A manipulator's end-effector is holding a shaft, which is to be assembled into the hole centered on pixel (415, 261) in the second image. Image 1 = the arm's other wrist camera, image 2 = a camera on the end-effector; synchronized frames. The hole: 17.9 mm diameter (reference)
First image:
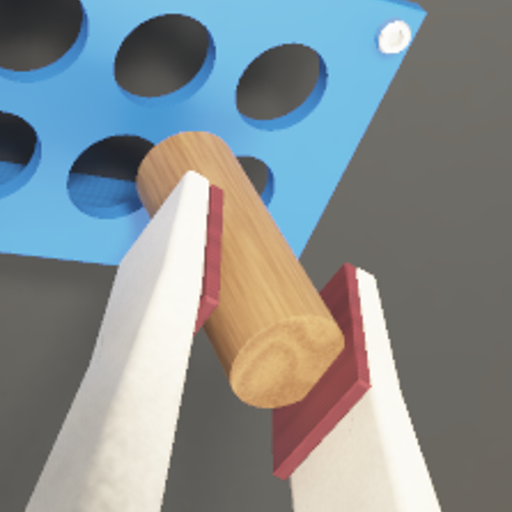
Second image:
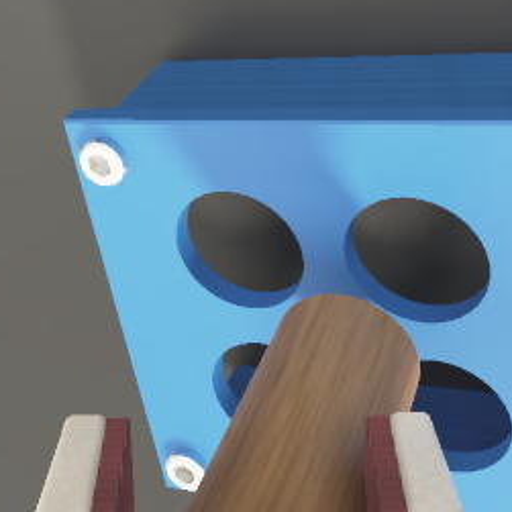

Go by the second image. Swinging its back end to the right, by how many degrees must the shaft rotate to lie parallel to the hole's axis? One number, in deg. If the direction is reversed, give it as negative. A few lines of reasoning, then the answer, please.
Tip at [346, 355]
20 mm back along its center line: [296, 481]
If it were straight, that would be at [290, 480]
The difference has a component of 5.9 px to the right
At about 9.93 px/mm, that's 5.9 / 9.93 = 0.6 mm
Its back end leans asin(0.6 / 20) = 2° that way, so its tip points to the left
Final answer: -2
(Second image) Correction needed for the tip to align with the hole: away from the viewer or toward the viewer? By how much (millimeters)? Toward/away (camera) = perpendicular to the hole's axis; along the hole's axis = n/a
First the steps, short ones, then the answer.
The second image: tip at [346, 355], hole at [415, 261]
The first image: tip at [186, 174], hole at [116, 177]
Let g be the gap along the axis, d the offset away from the second image's camera, and s the offset to the right in the second image
s ≈ -3.0 mm
In the second image it looks 13.4 mm out along the axis: 0.62 g + 0.79 d + 0.01 s = 13.4
In the first image it looks 4.9 mm out along the axis: 0.63 g - 0.26 d - 0.73 s = 4.9
Solving: g = 8.5 mm, d = 10.3 mm
Final answer: toward, 10.3 mm
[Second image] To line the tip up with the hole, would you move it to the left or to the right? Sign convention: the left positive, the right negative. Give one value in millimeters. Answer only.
-3.0
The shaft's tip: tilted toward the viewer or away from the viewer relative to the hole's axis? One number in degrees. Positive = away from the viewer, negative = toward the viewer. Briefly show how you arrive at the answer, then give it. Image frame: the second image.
If it were straight, the shaft would be seen about 44° from end-on
It's seen about 43° from end-on
Its back end leans 44 - 43 = 1° toward the viewer, so its tip points away from the viewer
Final answer: 1
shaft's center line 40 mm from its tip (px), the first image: [268, 325]
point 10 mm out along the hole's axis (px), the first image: [134, 210]
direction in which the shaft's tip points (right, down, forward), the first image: [-0.37, -0.60, 0.71]
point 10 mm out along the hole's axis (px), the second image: [394, 312]
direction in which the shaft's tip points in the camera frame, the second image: [0.35, -0.39, 0.85]
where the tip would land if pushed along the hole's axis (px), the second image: [367, 310]
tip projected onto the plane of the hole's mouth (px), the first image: [169, 147]
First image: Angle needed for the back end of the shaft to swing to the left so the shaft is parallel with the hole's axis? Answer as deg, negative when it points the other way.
-1
